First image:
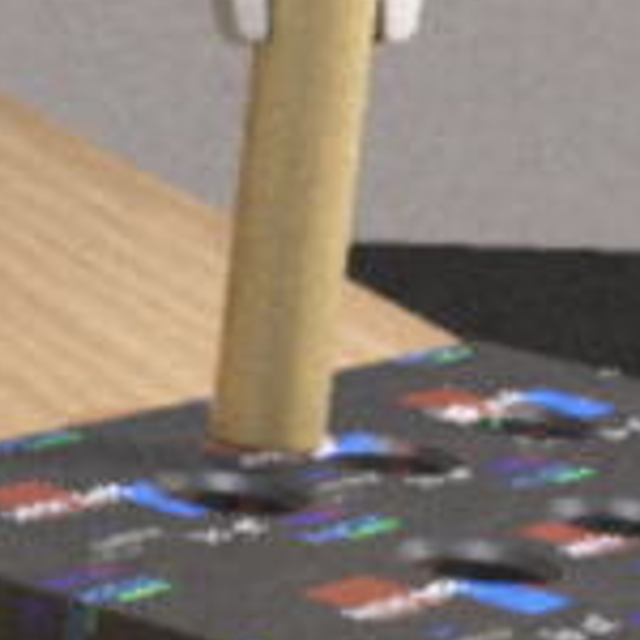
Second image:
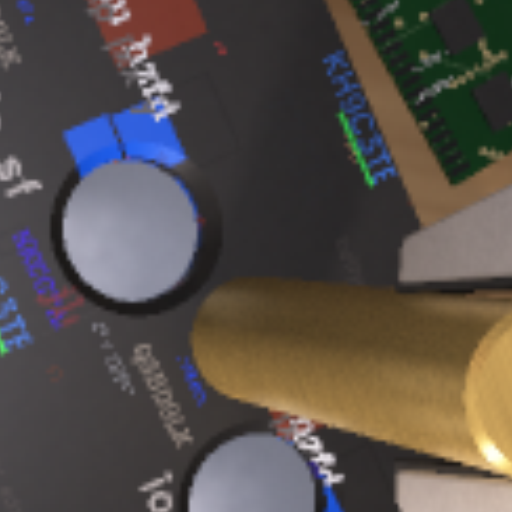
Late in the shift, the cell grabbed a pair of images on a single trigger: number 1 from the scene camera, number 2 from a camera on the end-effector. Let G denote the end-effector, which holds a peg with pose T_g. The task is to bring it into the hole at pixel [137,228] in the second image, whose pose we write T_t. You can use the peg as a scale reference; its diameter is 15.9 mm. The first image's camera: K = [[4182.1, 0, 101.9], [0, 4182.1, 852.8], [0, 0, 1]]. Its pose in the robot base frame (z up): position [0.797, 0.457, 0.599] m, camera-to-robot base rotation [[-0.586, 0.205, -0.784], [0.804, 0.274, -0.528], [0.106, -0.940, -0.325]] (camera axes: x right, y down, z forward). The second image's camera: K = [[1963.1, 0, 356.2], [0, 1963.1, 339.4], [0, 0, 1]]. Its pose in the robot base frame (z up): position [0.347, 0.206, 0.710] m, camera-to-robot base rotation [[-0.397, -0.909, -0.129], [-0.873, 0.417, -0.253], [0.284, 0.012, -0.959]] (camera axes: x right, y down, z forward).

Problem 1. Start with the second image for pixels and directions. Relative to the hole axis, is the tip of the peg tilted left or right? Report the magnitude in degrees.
Left, 5°
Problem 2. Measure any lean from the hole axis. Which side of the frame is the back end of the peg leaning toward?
Right
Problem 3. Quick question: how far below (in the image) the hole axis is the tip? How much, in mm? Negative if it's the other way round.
14
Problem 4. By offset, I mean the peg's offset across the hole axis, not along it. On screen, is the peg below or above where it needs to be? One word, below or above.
below
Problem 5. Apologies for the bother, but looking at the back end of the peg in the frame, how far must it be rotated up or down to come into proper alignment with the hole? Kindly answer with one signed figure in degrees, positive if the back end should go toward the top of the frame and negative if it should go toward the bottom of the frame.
+3°
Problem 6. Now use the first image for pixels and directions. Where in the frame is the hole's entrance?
(229, 493)
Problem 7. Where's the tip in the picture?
(265, 445)
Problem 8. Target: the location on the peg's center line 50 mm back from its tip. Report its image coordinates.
(307, 80)
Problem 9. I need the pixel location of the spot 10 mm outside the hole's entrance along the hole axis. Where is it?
(238, 420)
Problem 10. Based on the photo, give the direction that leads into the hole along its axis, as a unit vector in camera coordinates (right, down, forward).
[-0.11, 0.94, 0.33]
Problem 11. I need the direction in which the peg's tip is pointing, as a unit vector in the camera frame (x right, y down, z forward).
[-0.11, 0.97, 0.23]
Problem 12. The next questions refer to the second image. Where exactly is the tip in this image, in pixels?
(249, 337)
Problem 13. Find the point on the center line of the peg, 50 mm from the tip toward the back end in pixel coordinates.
(399, 365)
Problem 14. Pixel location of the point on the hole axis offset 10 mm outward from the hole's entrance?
(152, 225)
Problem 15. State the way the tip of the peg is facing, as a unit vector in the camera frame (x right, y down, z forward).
[-0.36, -0.06, 0.93]
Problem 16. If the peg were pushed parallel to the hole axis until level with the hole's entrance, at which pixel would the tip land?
(244, 337)
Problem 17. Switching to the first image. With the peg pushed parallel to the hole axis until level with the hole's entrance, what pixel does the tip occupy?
(263, 463)
